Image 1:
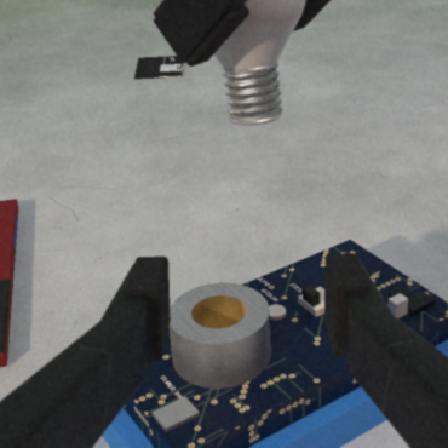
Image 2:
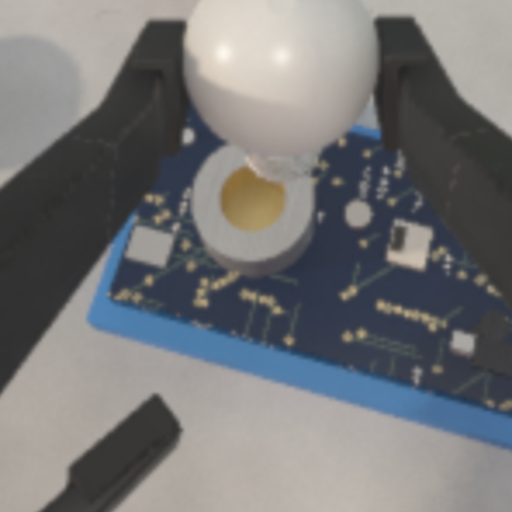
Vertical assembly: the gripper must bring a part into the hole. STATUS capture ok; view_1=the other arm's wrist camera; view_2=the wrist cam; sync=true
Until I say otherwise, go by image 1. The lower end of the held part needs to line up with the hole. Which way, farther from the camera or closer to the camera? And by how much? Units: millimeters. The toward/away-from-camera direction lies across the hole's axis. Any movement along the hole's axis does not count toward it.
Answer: closer, 1.7 mm

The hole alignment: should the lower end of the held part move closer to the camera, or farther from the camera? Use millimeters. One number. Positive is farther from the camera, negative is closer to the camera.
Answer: -1.7

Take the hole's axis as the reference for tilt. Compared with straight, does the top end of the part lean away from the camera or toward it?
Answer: away

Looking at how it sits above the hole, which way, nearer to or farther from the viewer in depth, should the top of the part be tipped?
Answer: Toward the viewer

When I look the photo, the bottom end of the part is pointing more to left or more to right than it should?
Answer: right

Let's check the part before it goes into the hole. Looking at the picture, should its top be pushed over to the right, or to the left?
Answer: Right
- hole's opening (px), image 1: [218, 311]
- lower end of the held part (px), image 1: [255, 117]
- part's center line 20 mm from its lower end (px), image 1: [247, 37]
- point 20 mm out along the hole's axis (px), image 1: [214, 249]
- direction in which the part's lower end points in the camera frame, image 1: [0.09, 0.94, 0.34]
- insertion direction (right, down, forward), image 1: [0.02, 0.90, 0.44]
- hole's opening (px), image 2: [252, 197]
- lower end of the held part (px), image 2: [282, 147]
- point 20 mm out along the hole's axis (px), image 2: [245, 169]
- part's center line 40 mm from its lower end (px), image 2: [281, 28]
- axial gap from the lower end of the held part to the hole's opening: 56.7 mm
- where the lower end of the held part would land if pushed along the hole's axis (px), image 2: [295, 232]
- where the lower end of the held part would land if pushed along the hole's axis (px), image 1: [263, 305]

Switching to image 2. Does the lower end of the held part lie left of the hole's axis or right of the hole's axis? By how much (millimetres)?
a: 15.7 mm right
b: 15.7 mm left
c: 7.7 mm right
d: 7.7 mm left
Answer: c

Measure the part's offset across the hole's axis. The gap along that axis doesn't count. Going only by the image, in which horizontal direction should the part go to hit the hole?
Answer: Leftward
